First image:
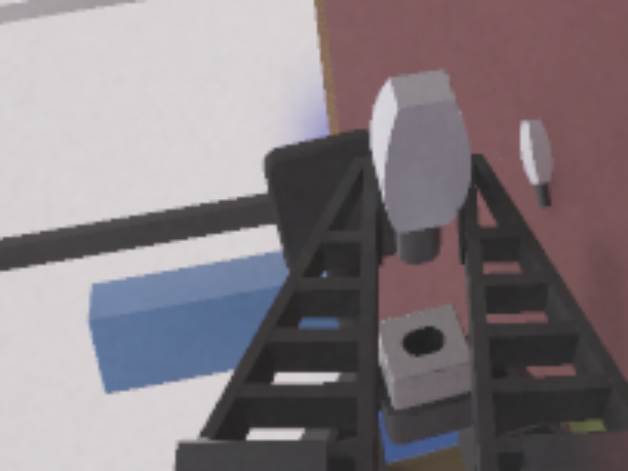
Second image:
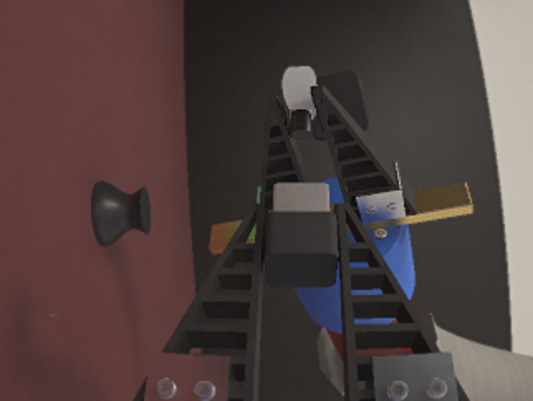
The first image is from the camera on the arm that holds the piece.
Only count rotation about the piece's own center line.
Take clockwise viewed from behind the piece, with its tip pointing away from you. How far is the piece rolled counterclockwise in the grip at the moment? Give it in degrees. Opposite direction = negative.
11.8
